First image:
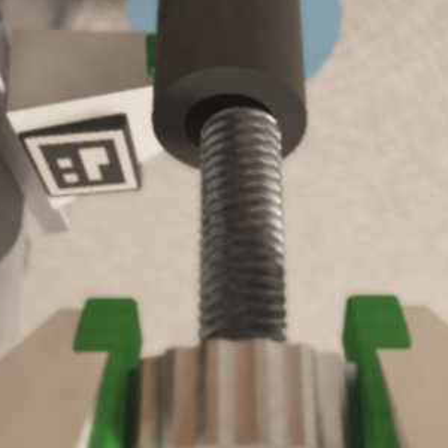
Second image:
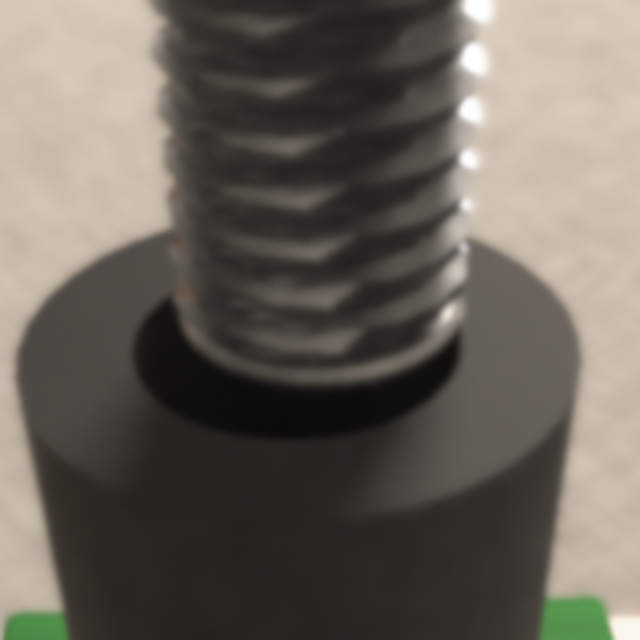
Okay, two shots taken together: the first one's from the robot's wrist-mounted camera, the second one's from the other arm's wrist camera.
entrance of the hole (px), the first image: [229, 126]
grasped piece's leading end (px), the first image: [240, 132]
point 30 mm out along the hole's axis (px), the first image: [230, 356]
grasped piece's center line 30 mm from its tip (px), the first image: [243, 360]
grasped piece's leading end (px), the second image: [320, 316]
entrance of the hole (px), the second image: [296, 342]
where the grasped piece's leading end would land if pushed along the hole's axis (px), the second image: [320, 320]
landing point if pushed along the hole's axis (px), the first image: [240, 131]
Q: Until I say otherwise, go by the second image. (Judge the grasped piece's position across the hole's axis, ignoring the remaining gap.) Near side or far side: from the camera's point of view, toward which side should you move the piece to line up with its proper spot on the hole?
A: Near side
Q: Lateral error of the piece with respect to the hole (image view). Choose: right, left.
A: Right
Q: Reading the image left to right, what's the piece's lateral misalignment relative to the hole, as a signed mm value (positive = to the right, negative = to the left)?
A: +1 mm
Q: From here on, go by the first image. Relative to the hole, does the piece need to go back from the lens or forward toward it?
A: Forward toward the lens, 1 mm.
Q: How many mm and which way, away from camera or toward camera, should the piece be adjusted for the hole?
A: 1 mm toward the camera.
